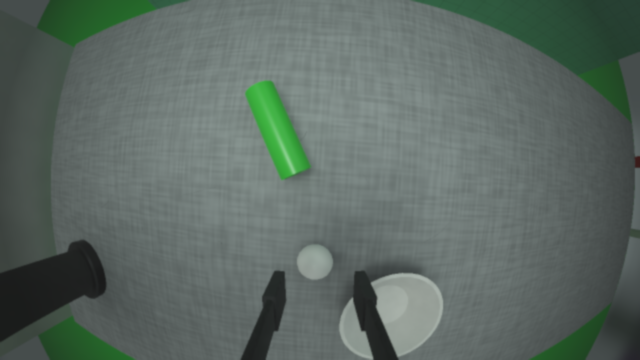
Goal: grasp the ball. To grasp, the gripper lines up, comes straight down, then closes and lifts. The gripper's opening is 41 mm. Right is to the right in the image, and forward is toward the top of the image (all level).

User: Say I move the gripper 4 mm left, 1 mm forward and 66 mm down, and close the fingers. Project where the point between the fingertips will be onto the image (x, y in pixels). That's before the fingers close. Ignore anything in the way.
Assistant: [315, 251]

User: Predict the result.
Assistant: It's held firmly, and lifts cleanly.
